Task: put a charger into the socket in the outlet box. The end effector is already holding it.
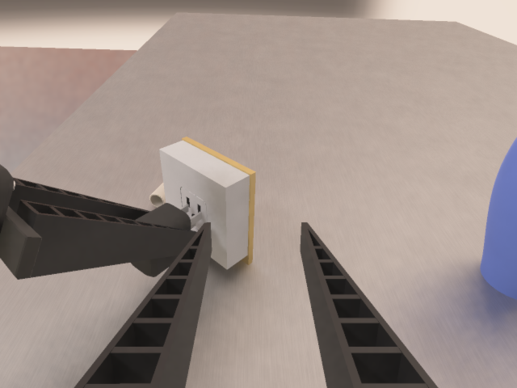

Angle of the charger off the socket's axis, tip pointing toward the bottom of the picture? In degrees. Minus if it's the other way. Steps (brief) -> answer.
Tip at (194, 216)
10 mm back along its center line: (184, 223)
If it were straight, that would be at (183, 222)
The difference has a component of 0.8 px toward the bottom of the picture
At about 1.4 px/mm, that's 0.8 / 1.4 = 0.6 mm
Its tail end leans asin(0.6 / 10) = 3° that way, so its tip points toward the top of the picture
Final answer: -3
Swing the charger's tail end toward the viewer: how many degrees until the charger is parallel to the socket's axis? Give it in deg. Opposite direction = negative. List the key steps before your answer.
If it were straight, the charger would be seen about 62° from end-on
It's seen about 53° from end-on
Its tail end leans 62 - 53 = 9° toward the viewer, so its tip points away from the viewer
Final answer: -9
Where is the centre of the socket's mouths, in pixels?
(194, 211)
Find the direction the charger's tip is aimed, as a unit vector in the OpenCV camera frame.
[0.56, -0.39, 0.73]
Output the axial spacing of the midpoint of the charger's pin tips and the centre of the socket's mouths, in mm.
1.7
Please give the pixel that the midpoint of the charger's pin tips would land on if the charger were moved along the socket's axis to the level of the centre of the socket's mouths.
(196, 215)
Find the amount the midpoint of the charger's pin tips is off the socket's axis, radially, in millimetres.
3.6
